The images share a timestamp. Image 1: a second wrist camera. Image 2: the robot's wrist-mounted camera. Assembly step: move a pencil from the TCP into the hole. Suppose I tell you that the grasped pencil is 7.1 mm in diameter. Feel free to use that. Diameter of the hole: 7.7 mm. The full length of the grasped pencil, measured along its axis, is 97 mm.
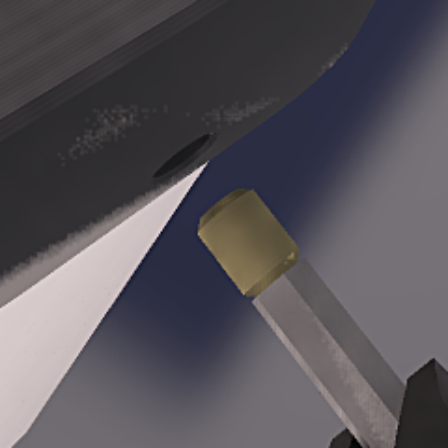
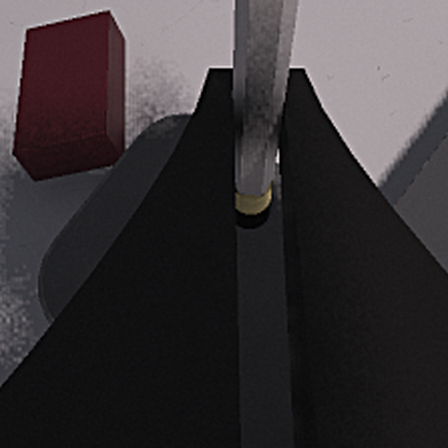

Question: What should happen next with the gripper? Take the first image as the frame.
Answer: It's lined up and straight, so slide it straight in.

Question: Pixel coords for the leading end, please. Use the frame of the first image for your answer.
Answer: (220, 204)

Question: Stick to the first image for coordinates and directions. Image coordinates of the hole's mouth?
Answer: (184, 158)

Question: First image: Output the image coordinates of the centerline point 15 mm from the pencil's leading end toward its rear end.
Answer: (310, 322)

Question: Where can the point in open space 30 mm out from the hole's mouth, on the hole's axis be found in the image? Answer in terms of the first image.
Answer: (367, 394)

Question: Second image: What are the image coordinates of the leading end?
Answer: (250, 195)

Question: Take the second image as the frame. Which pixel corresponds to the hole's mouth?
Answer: (249, 206)

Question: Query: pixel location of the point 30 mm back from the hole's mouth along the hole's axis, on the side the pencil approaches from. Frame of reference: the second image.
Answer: (254, 144)

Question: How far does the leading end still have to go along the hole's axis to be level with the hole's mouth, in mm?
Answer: 6 mm

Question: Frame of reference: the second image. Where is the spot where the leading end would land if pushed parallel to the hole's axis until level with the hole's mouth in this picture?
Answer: (249, 206)

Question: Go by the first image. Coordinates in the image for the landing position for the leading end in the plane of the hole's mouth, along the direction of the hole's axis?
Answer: (184, 158)

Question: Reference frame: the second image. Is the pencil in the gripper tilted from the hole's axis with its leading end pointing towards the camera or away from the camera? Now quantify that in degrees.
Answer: 0°
